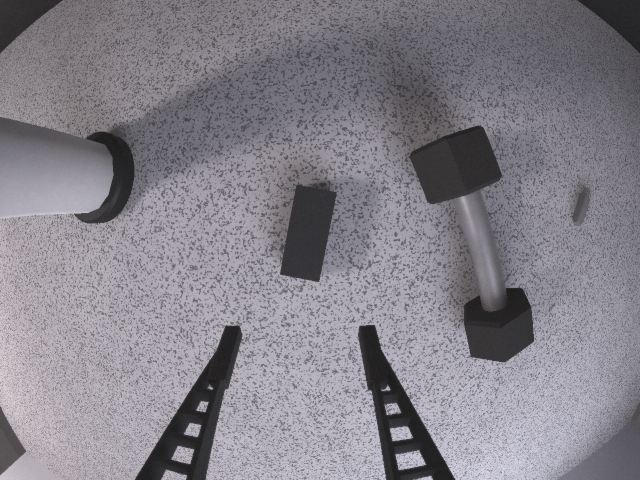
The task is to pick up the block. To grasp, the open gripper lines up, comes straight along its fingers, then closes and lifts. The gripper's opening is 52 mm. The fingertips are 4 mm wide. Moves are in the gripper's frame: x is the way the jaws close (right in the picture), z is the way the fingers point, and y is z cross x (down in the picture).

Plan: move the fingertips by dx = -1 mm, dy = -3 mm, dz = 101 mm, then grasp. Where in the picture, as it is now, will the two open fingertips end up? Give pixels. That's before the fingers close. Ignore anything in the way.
(269, 234) and (338, 232)

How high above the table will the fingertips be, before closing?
11 mm

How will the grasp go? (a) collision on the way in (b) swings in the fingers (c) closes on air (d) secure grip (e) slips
d
